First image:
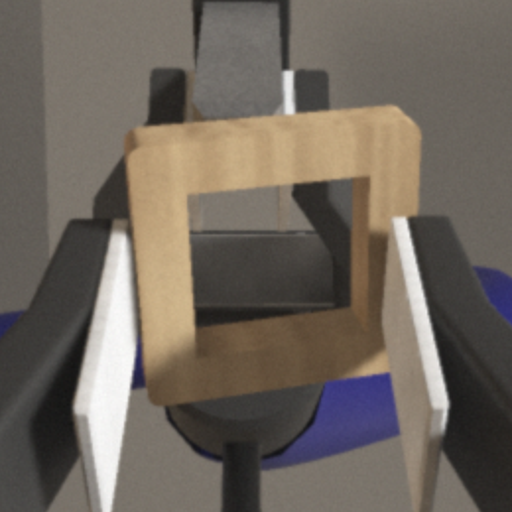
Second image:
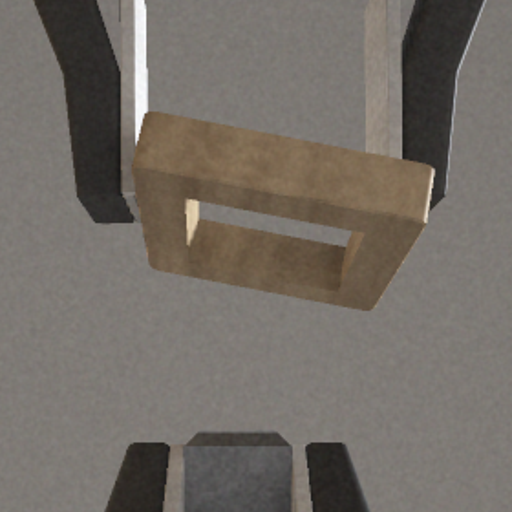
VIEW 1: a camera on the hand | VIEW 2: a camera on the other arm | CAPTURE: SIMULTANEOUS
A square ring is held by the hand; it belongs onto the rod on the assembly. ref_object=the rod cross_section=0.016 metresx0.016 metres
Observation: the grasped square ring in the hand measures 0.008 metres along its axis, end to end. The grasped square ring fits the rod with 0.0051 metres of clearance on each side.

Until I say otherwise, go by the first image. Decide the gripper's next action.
Tilt the square ring's back end 11° to the left and 11° away from the viewer, pivoting on its leading end. Move the square ring 5.2 mm to the left. Then slide it straight on.

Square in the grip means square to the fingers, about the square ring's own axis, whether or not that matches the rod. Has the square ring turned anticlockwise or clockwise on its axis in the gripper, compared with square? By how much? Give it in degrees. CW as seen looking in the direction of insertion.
Anticlockwise, 1°

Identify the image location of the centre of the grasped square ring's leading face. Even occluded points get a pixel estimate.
[269, 243]

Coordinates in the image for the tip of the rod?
[238, 146]

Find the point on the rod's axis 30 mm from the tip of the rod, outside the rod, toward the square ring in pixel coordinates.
[235, 248]

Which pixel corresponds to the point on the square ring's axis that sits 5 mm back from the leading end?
[276, 258]

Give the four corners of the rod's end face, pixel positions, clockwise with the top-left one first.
[203, 116], [272, 116], [271, 174], [205, 174]

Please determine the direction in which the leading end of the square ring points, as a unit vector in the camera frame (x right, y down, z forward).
[-0.24, -0.37, 0.90]

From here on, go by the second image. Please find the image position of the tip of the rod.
[236, 431]

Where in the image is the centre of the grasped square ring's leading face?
[268, 249]

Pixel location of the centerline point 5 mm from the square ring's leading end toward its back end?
[274, 220]

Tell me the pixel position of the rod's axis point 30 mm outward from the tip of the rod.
[235, 241]

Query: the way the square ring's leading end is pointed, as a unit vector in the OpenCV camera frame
[-0.19, 0.96, -0.20]

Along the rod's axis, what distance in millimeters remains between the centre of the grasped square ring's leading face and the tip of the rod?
28.7 mm

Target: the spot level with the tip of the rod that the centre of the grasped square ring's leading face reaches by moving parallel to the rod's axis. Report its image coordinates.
[269, 431]

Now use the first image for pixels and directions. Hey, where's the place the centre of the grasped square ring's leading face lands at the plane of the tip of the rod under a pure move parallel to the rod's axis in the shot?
[267, 146]
